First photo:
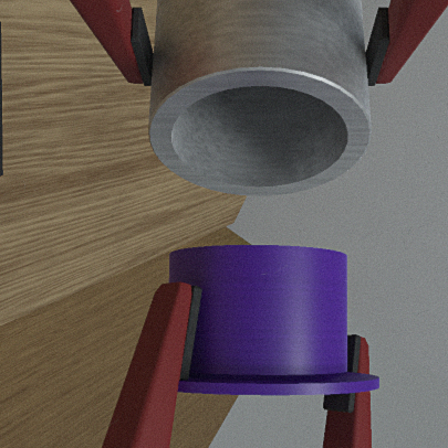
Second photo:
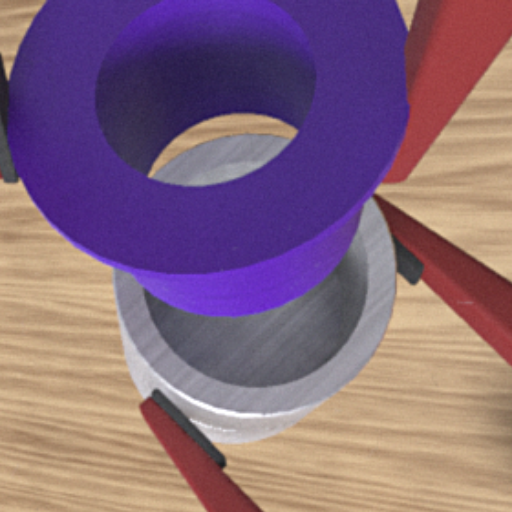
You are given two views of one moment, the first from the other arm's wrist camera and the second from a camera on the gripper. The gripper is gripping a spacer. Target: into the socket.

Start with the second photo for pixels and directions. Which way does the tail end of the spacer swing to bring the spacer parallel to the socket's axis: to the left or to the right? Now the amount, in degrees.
right, 12 degrees

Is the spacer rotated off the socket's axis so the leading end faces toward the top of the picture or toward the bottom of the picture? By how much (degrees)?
down, 13 degrees

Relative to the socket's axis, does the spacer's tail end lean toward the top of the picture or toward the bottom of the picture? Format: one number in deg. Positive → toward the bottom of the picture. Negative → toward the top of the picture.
-13

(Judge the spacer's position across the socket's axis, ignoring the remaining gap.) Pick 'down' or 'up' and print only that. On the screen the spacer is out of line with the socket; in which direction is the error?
up

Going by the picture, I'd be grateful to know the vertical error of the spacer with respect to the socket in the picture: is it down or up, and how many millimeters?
Up, 6.0 mm
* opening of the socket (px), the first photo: (259, 142)
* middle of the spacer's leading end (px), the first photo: (258, 256)
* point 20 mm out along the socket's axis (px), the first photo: (259, 224)
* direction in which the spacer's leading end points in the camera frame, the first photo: [0.01, -1.00, 0.08]
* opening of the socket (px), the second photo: (255, 274)
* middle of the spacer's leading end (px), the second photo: (234, 197)
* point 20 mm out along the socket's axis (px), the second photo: (267, 244)
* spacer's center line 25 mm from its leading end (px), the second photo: (206, 96)
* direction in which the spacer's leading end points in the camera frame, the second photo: [0.16, 0.25, 0.95]
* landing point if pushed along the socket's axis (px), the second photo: (224, 238)
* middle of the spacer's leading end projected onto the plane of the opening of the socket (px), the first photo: (257, 162)
